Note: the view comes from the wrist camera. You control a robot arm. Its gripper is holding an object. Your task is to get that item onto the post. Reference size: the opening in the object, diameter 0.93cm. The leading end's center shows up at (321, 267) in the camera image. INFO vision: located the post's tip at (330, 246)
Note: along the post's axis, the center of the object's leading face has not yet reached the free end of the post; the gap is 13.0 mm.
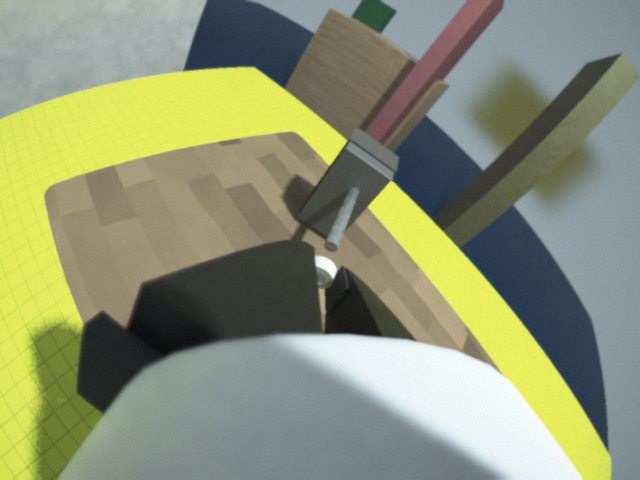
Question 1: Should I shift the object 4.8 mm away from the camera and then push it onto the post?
Not yet. That move goes the wrong way. Move the object 4.8 mm towards the camera. Then guide it straight on.
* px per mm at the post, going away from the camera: 1.2
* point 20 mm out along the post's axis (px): (320, 271)
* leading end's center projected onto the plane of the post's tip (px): (327, 252)
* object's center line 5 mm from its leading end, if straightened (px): (318, 273)
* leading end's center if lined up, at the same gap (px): (324, 262)
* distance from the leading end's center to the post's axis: 4.8 mm
